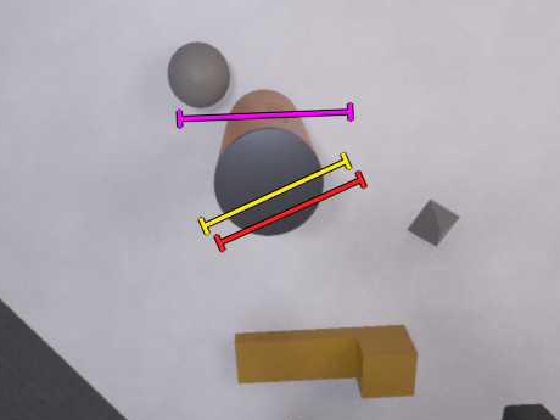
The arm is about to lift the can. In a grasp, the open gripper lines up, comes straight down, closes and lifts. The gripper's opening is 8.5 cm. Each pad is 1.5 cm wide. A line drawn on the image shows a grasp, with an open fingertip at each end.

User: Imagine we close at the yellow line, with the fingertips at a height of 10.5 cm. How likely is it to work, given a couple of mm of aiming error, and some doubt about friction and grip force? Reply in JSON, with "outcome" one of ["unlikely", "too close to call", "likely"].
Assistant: {"outcome": "likely"}
